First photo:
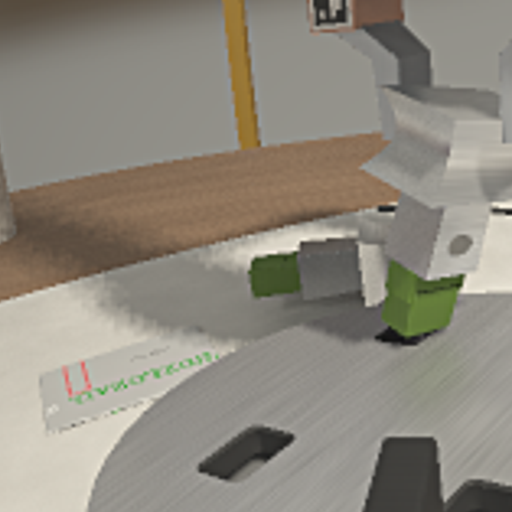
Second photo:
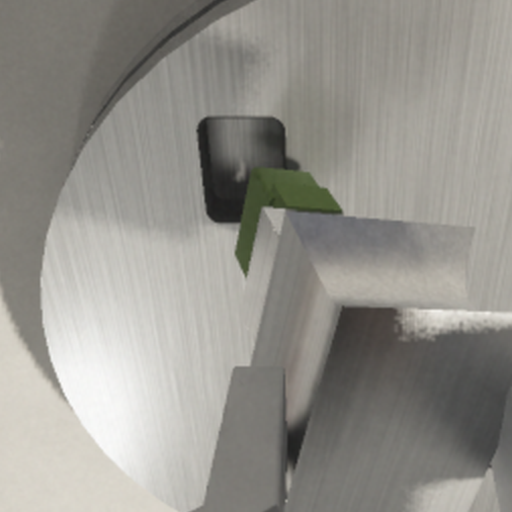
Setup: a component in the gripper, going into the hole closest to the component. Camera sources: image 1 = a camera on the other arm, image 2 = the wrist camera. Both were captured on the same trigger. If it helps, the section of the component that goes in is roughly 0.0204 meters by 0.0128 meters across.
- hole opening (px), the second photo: (244, 172)
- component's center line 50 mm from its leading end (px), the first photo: (452, 177)
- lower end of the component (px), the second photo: (271, 213)
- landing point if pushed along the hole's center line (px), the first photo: (416, 338)
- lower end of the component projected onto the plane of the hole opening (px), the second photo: (272, 199)
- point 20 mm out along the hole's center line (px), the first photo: (407, 271)
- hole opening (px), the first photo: (413, 328)
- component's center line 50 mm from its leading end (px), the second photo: (350, 352)

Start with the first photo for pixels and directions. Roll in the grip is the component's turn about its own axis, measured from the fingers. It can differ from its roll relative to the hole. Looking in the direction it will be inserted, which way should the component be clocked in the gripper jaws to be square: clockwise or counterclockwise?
Counterclockwise

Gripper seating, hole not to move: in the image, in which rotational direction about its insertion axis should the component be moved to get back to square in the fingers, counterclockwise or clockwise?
Counterclockwise

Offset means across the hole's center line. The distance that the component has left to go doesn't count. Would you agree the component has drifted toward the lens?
Yes
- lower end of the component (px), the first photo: (415, 323)

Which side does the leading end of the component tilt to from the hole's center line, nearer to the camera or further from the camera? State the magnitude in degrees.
further, 5°

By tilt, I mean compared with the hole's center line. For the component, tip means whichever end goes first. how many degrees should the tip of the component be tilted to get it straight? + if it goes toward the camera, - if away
+5°

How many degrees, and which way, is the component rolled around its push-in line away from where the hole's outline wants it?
15° clockwise.
